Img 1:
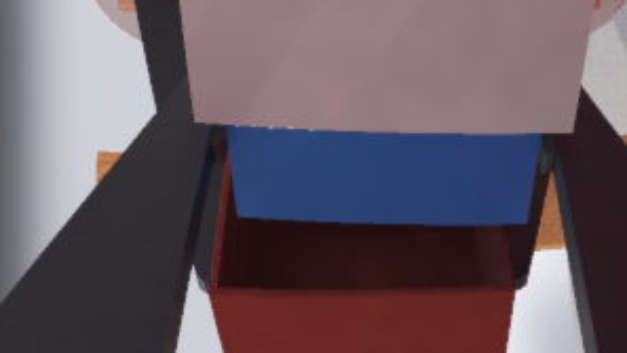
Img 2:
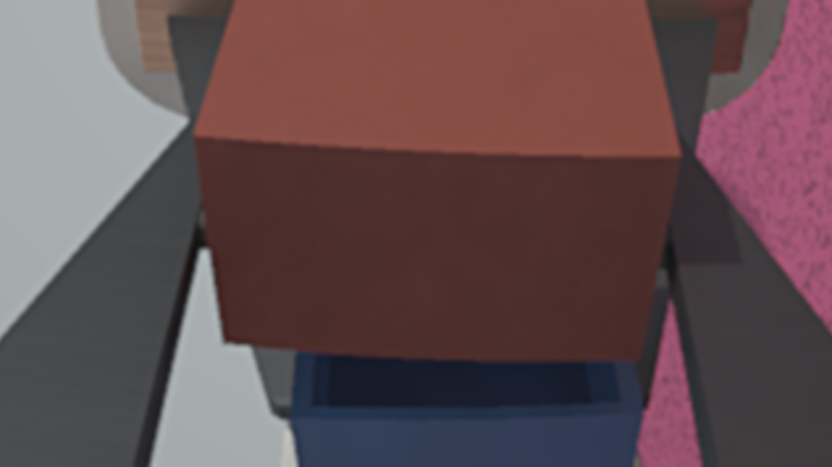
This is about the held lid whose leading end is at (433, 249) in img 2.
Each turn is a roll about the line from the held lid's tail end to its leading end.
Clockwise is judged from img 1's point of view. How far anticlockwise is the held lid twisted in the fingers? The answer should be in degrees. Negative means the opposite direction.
0
